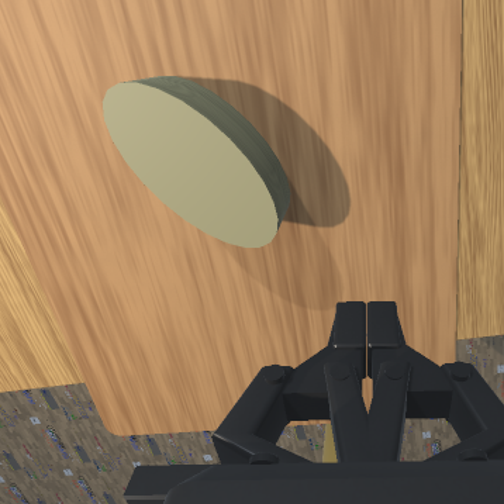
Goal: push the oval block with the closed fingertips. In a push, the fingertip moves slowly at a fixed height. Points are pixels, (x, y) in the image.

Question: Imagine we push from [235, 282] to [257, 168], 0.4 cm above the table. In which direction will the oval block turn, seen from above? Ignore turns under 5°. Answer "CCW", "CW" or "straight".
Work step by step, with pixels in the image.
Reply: In the image, it goes mostly up.
The center of mass is at [209, 160]. Projected to the push's height, it's at [219, 153].
The push's line passes right of the center of mass.
Pushing up, right of the center of mass, turns it counterclockwise.
Answer: CCW
